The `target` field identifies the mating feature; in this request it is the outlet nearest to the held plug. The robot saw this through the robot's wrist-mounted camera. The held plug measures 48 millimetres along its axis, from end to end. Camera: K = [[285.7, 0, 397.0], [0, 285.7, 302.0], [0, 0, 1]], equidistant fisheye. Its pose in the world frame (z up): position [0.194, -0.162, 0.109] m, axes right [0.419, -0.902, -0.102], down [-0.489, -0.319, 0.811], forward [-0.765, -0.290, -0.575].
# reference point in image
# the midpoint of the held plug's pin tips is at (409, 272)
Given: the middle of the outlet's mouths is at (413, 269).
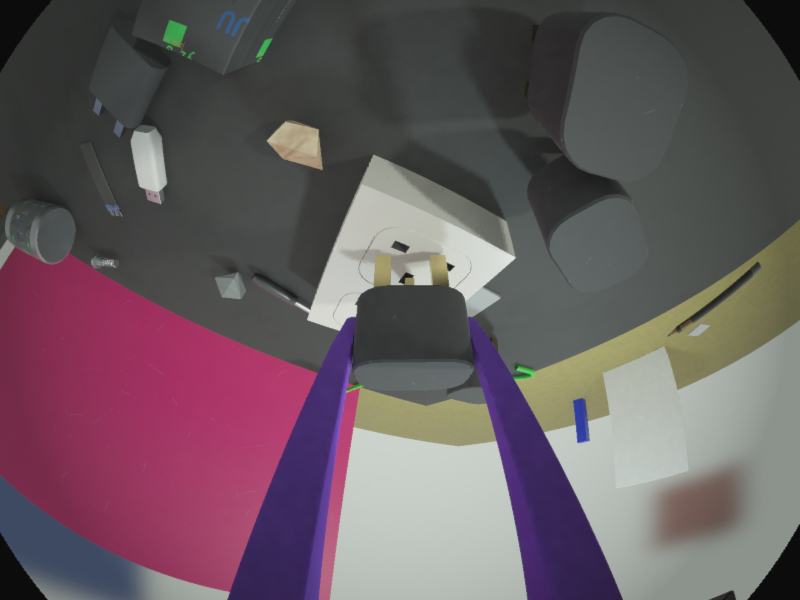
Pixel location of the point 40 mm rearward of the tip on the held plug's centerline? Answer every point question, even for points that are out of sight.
(412, 358)
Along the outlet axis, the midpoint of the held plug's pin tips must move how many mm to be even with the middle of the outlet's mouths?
2.4 mm
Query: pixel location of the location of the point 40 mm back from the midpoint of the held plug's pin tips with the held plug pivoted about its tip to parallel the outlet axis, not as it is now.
(401, 356)
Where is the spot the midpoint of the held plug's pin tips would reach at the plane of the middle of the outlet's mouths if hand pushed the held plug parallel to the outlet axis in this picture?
(410, 268)
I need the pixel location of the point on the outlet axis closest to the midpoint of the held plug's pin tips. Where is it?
(413, 273)
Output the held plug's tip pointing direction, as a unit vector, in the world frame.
[-0.01, 0.11, -0.99]
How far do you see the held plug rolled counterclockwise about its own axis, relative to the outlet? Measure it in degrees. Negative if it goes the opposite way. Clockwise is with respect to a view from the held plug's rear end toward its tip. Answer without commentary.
26
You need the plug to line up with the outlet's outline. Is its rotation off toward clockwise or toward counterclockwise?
It's off toward counterclockwise.
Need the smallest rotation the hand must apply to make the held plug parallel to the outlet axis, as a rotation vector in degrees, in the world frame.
[-6, -1, 0]
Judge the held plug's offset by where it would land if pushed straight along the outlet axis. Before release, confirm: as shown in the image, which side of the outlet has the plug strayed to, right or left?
Left
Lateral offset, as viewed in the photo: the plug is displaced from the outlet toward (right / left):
Left
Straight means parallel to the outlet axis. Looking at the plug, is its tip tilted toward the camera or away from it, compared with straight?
toward
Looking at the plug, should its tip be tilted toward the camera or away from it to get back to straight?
away
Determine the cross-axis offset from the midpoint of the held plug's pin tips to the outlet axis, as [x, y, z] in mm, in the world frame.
[-0.2, -1.7, 0.0]
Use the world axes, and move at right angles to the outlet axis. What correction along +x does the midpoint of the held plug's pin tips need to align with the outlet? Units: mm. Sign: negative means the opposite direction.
-0.2
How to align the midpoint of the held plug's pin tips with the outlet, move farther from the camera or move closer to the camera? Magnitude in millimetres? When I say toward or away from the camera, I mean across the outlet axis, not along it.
farther, 0.8 mm
